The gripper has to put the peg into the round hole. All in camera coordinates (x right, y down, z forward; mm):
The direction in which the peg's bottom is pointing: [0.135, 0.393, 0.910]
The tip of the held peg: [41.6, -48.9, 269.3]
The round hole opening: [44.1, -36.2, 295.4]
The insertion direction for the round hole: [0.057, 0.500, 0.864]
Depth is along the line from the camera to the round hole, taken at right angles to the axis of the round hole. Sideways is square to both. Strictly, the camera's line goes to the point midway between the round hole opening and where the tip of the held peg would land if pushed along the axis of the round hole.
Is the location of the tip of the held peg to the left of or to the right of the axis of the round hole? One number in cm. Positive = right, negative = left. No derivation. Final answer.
-0.05

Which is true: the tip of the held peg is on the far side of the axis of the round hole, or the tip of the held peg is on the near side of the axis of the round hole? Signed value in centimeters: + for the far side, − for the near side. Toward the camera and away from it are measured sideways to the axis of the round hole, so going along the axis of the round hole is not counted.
-0.23

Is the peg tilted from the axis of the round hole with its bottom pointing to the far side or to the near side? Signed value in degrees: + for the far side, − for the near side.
7.3

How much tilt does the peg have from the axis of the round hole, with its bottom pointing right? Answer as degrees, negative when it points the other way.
3.3
